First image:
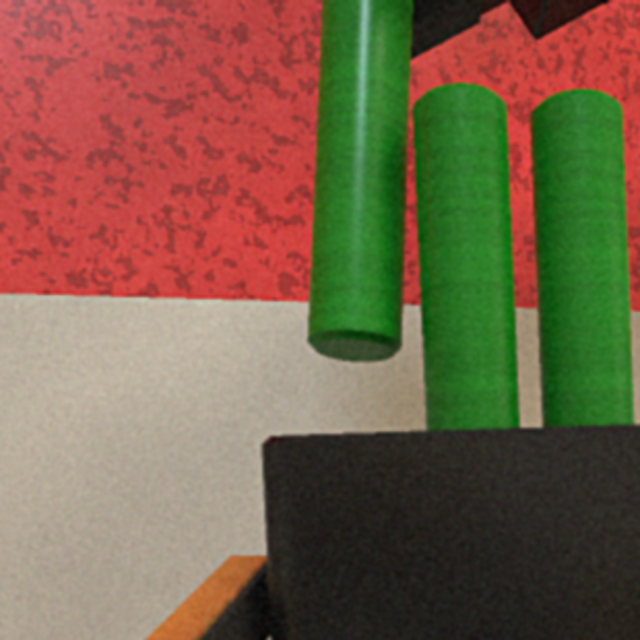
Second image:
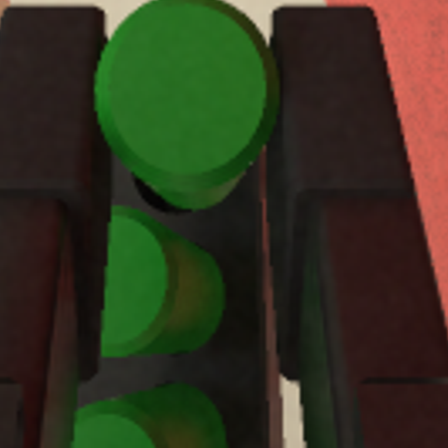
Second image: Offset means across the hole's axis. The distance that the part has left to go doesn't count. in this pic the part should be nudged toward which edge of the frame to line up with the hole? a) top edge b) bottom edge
a
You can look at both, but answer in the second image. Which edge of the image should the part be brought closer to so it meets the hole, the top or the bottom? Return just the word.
top
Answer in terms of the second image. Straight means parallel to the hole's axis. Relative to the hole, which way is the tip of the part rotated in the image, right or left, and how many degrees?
Left, 7 degrees
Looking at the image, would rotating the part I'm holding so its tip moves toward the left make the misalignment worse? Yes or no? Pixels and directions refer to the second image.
Yes
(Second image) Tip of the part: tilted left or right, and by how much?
Left by 7°
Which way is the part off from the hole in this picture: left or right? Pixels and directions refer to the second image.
right
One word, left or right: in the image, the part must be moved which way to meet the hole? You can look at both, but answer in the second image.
left
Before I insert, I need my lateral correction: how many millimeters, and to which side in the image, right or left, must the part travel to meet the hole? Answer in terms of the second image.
5 mm, left
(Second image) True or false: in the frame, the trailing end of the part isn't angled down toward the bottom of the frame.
False
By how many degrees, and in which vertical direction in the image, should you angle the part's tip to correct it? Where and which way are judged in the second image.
5° down
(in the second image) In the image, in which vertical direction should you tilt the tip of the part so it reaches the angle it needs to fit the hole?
Down
